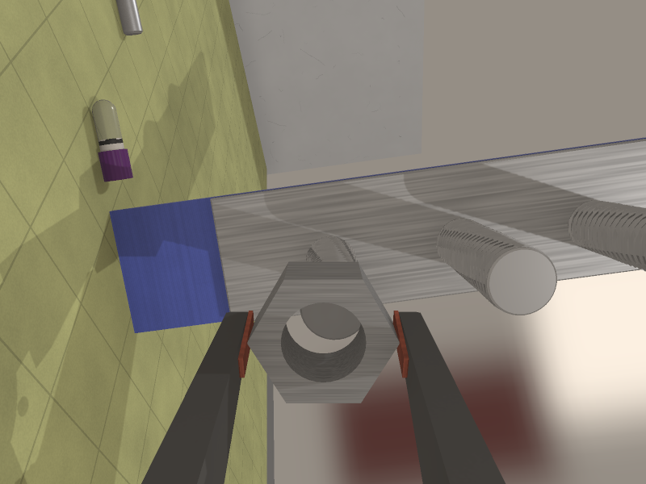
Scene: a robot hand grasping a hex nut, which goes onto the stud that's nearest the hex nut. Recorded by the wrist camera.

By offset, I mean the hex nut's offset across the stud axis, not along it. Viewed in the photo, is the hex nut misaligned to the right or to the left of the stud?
Left
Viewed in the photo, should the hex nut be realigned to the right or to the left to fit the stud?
Right
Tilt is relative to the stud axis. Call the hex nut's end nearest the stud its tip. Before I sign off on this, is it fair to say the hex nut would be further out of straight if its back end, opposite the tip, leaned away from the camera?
Yes
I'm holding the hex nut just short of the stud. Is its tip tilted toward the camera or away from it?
Toward the camera.
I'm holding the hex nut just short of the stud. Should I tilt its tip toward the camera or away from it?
Away from the camera.
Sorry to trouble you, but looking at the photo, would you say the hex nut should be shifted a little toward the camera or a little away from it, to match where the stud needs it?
toward
